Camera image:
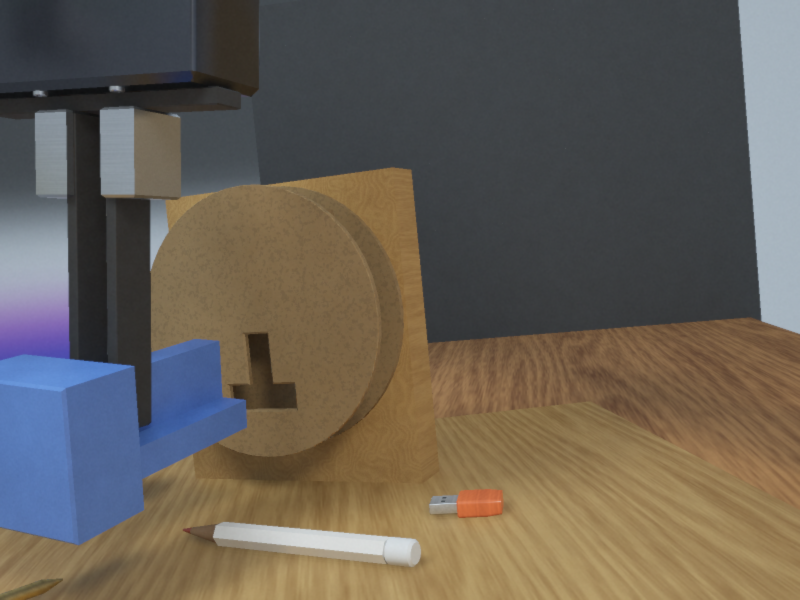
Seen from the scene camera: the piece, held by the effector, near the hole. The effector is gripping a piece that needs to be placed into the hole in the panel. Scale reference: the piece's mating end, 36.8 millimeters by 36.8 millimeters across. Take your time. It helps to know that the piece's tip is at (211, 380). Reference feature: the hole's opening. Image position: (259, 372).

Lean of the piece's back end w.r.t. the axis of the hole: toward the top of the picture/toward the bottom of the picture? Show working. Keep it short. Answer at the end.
Tip at (211, 380)
50 mm back along its center line: (130, 411)
If it were straight, that would be at (132, 403)
The difference has a component of 7.6 px toward the bottom of the picture
At about 2.62 px/mm, that's 7.6 / 2.62 = 2.9 mm
Its back end leans asin(2.9 / 50) = 3° that way, so its tip points toward the top of the picture
Final answer: Down
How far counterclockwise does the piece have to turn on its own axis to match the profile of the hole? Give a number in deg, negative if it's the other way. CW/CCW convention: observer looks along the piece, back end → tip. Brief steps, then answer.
Across its tip, its midline runs from (208, 341) to (213, 419)
Matched to the hole, that would run from (205, 341) to (216, 419)
So it's rolled about 7° clockwise
Final answer: 7
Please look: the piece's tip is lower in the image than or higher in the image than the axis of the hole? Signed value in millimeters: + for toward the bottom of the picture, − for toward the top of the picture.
-2.3
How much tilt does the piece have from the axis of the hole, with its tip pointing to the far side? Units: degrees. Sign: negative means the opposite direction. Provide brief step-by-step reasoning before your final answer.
Tip at (211, 380)
50 mm back along its center line: (130, 411)
If it were straight, that would be at (132, 403)
The difference has a component of 4.3 px to the far side
At about 2.04 px/mm, that's 4.3 / 2.04 = 2.1 mm
Its back end leans asin(2.1 / 50) = 2° that way, so its tip points to the near side
Final answer: -2
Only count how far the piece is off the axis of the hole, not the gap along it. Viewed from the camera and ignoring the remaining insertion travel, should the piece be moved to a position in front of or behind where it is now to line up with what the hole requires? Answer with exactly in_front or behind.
behind
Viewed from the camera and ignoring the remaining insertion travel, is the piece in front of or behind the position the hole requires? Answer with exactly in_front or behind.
in_front
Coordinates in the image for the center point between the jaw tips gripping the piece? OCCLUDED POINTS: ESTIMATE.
(111, 426)
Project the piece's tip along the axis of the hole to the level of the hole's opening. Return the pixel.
(267, 364)
